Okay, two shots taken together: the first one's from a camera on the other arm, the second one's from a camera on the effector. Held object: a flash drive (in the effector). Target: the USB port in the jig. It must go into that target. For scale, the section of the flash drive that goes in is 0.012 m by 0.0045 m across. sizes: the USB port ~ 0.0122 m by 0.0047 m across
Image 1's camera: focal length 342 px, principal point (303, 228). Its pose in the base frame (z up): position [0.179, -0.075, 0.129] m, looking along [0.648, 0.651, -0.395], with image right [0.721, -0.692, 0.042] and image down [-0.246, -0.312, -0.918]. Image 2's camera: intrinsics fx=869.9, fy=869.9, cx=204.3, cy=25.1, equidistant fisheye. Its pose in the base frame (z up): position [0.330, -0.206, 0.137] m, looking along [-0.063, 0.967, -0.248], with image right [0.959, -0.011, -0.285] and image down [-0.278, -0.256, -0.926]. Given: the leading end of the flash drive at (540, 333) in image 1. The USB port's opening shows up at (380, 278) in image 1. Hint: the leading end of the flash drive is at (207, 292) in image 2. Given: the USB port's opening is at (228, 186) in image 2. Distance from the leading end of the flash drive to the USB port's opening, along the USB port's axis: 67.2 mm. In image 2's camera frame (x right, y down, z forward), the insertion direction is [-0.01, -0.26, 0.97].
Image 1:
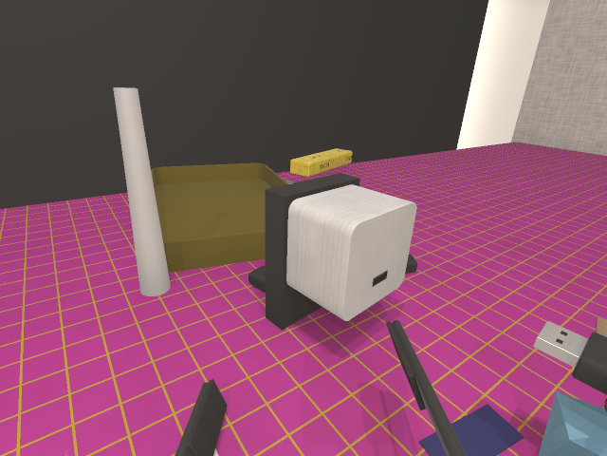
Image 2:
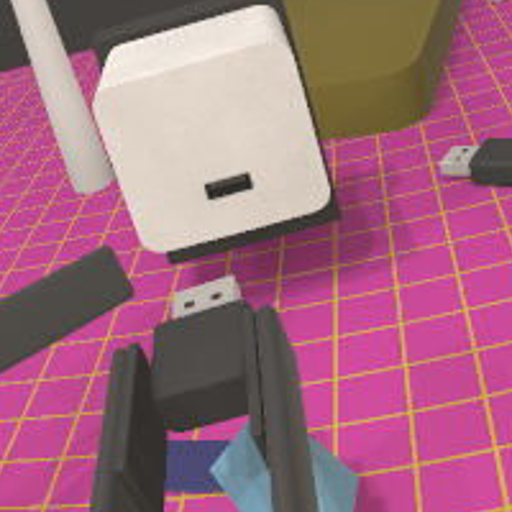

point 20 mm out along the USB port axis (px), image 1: (416, 296)
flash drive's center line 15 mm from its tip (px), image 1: (593, 358)

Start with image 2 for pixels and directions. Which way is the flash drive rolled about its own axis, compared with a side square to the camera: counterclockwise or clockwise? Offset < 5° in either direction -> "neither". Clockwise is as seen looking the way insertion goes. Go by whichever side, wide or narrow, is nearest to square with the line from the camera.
counterclockwise

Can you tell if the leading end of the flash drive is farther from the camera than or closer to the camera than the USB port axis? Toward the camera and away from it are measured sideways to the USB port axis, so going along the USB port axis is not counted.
closer

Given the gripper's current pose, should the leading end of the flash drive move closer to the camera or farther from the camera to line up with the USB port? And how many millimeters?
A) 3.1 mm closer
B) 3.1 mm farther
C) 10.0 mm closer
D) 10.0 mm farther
D

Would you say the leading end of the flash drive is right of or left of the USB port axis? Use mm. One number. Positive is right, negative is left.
-6.0

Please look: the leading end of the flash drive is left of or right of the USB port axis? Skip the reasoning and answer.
left
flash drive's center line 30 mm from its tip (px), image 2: (207, 395)

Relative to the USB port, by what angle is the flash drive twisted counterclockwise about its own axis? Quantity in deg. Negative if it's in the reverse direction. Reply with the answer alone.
4
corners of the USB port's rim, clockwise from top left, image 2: (203, 184), (248, 172), (253, 188), (208, 200)
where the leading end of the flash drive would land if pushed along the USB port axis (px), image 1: (378, 260)
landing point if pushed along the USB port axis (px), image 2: (203, 153)
